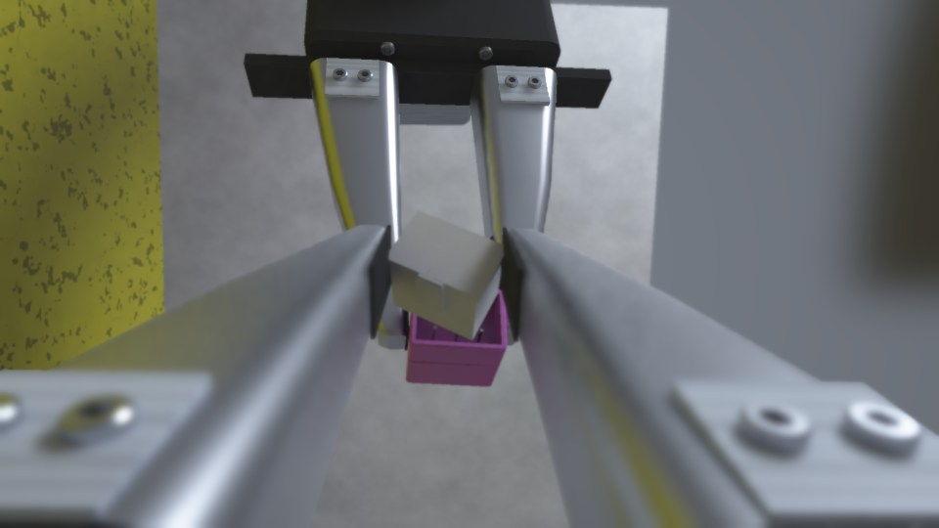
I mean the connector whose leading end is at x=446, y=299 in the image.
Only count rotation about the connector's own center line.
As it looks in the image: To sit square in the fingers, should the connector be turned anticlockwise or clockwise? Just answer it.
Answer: Anticlockwise
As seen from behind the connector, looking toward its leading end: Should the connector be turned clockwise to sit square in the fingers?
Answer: No
